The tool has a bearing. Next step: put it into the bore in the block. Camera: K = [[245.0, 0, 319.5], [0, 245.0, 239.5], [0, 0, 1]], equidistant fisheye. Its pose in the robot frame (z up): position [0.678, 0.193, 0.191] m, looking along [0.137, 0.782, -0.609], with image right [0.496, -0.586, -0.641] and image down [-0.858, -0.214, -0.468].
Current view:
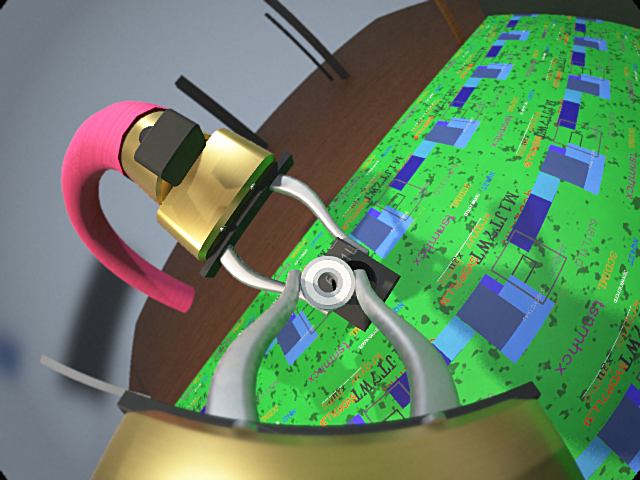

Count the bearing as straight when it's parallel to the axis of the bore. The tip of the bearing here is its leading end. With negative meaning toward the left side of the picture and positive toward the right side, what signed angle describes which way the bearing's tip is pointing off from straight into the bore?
-10°
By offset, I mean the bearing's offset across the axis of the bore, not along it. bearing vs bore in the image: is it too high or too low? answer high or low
low
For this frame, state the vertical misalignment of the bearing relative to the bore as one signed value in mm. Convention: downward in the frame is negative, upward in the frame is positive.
-2 mm
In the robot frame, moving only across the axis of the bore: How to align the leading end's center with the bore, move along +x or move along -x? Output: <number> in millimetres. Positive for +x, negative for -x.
9
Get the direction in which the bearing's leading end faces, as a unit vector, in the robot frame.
[-0.17, 0.69, -0.70]
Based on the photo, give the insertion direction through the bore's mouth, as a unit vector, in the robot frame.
[0.00, 0.62, -0.78]
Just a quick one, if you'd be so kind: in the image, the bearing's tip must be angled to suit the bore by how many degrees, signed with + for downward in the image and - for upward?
-5°
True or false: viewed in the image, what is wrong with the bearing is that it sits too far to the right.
False
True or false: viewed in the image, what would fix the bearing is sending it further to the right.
True
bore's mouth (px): [354, 282]
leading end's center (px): [326, 285]
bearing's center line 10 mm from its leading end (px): [328, 282]
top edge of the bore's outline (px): [354, 260]
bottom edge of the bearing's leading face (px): [326, 310]
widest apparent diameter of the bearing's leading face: 50 px
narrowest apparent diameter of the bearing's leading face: 49 px
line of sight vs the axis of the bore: 4°
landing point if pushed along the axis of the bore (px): [330, 287]
